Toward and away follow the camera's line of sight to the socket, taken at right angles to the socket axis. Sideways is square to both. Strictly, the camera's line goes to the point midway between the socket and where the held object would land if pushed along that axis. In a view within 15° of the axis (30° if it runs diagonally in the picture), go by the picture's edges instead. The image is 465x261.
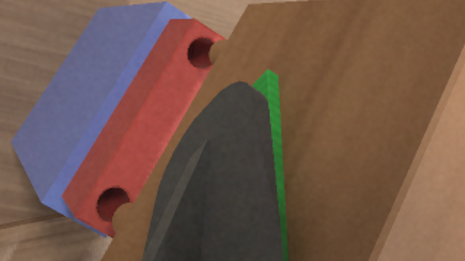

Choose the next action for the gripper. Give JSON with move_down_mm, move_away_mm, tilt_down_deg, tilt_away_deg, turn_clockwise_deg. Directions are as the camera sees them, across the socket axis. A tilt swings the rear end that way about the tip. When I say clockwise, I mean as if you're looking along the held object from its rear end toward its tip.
{"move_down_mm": 0.2, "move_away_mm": 0.0, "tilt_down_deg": 0, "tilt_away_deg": 0, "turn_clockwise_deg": 0}
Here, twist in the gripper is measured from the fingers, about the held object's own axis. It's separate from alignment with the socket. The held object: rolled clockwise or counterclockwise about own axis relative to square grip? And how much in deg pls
1.5° counterclockwise
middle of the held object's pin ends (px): (176, 133)
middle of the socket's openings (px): (160, 126)
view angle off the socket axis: 16.6°
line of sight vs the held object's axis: 18.0°
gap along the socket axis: 10.1 mm
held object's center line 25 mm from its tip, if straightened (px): (231, 160)
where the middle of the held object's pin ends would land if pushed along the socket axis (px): (160, 125)
